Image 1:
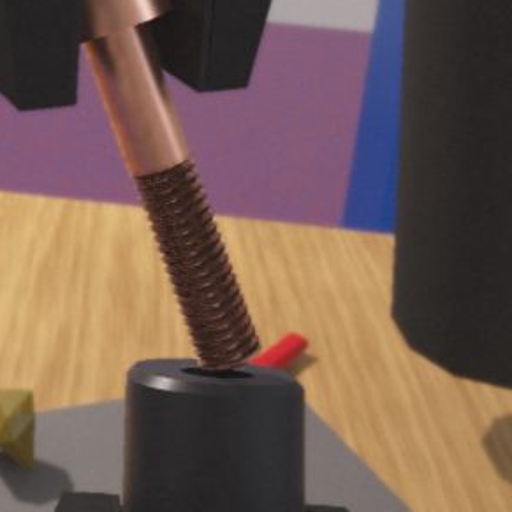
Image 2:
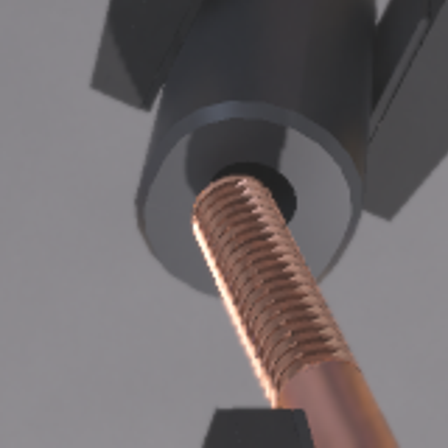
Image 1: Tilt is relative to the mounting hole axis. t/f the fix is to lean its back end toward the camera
false
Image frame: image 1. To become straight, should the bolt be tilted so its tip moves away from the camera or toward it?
It should be tilted so its tip moves toward the camera.
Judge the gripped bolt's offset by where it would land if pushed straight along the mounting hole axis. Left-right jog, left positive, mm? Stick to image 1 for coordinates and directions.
1.2 mm
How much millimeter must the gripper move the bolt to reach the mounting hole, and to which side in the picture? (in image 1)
1.2 mm to the left
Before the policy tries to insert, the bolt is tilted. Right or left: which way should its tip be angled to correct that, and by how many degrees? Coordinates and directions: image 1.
Left, 20.5 degrees
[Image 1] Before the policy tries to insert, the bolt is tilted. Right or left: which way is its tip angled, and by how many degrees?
Right, 20.5 degrees
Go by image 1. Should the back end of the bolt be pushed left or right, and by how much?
Right, 20.5°
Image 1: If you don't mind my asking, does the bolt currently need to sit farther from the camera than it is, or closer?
closer
